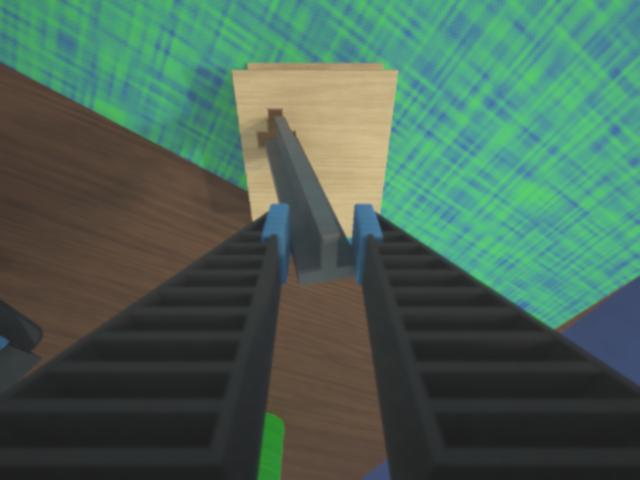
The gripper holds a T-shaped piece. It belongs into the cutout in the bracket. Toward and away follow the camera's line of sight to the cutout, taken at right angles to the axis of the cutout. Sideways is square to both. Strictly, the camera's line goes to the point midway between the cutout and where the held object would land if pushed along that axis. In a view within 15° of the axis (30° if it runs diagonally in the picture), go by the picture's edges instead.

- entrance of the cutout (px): (275, 129)
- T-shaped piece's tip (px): (280, 133)
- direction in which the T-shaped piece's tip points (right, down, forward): [-0.23, -0.61, 0.76]
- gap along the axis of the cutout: 2.7 mm
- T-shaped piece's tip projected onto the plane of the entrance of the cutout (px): (281, 131)
